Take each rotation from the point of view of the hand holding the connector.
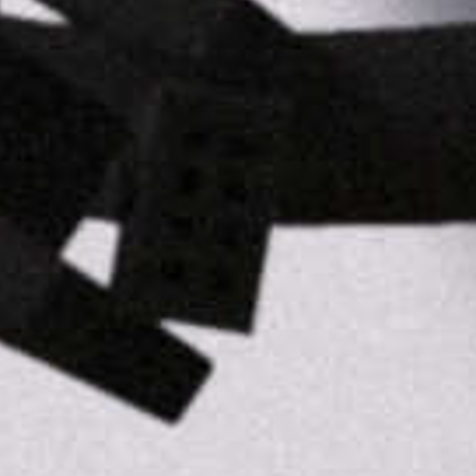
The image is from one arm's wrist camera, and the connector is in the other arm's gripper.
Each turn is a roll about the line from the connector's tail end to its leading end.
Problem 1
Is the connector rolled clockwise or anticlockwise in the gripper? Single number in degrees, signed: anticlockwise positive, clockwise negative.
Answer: -24
